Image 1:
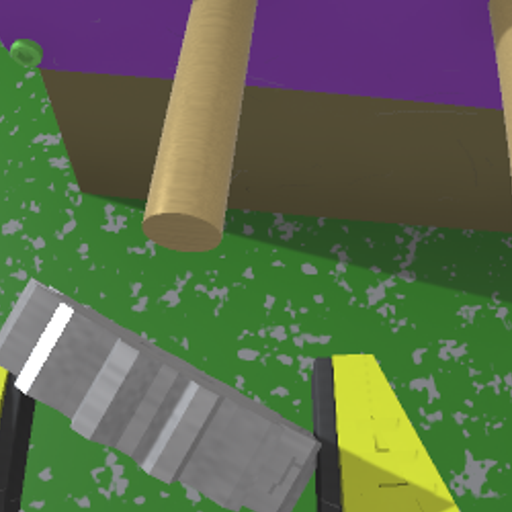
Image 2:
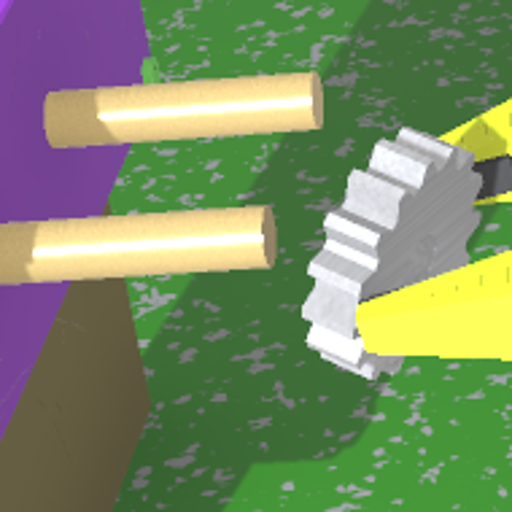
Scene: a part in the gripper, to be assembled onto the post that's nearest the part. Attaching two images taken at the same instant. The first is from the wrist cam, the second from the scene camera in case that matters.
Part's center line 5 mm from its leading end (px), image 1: [155, 404]
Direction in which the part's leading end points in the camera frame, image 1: [0.48, -0.83, 0.27]
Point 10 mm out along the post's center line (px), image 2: [337, 231]
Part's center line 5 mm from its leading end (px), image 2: [398, 255]
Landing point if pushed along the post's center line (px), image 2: [274, 248]
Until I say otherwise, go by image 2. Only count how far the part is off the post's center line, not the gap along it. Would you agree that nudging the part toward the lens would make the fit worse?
No
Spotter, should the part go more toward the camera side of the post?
Yes
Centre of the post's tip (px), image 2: [269, 236]
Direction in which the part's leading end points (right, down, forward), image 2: [-0.84, -0.32, 0.44]
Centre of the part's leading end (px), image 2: [369, 242]
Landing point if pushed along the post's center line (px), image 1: [197, 247]
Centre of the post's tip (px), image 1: [181, 233]
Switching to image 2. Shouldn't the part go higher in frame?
Yes
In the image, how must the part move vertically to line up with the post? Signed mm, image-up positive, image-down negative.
+1.8 mm
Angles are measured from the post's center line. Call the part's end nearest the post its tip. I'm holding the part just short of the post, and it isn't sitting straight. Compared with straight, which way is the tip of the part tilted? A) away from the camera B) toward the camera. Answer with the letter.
A
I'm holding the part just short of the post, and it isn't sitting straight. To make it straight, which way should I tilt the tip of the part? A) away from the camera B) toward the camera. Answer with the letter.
B
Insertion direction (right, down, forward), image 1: [0.11, -0.80, 0.59]
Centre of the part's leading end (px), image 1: [178, 363]
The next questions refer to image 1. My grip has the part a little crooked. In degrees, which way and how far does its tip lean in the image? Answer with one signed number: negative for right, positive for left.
-20°
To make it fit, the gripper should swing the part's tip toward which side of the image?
Left
